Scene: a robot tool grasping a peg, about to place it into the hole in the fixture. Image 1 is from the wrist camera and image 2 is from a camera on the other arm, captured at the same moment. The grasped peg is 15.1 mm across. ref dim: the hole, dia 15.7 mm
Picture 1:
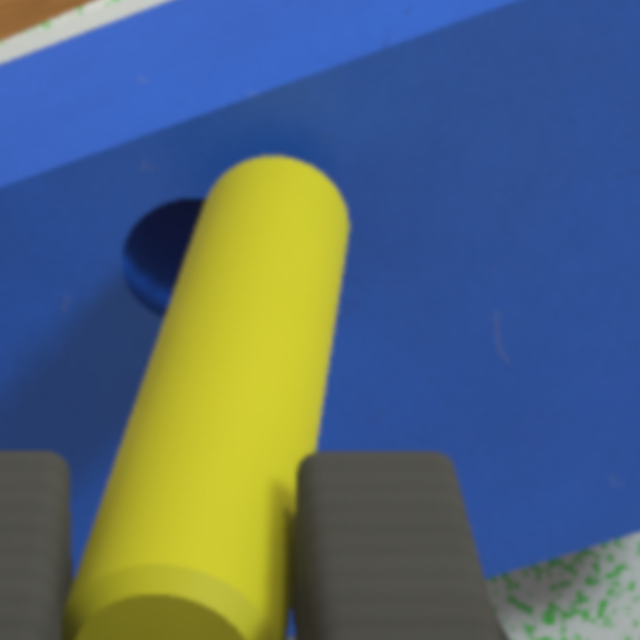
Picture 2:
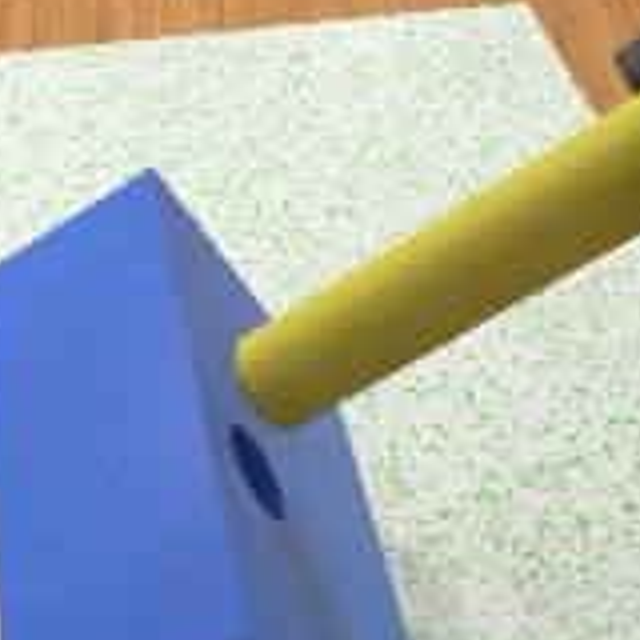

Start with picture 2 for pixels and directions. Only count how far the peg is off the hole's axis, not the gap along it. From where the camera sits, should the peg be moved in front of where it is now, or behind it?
in front
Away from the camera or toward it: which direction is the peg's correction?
Toward the camera.
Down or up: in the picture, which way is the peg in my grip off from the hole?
up
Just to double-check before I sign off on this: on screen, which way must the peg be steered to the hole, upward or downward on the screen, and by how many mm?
Downward, 10 mm
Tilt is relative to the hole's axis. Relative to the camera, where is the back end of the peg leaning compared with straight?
Toward the camera
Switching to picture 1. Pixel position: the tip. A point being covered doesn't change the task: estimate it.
(276, 220)
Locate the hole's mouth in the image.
(193, 262)
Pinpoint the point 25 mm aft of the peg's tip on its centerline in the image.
(250, 324)
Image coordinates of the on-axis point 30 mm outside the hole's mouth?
(195, 417)
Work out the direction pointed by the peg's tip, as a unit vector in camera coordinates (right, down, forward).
[0.14, -0.44, 0.89]
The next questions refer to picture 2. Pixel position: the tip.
(260, 389)
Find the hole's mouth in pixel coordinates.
(257, 472)
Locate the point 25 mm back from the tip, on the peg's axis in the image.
(408, 302)
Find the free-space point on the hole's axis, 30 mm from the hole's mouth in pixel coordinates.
(446, 373)
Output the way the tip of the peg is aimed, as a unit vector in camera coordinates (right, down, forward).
[-0.77, 0.37, 0.52]
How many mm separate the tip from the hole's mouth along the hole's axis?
5 mm
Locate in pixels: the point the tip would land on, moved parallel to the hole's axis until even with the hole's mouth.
(232, 404)
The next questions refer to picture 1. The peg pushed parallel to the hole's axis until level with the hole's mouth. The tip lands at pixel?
(274, 199)
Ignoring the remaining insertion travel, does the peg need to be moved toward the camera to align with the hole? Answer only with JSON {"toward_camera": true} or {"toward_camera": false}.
{"toward_camera": false}
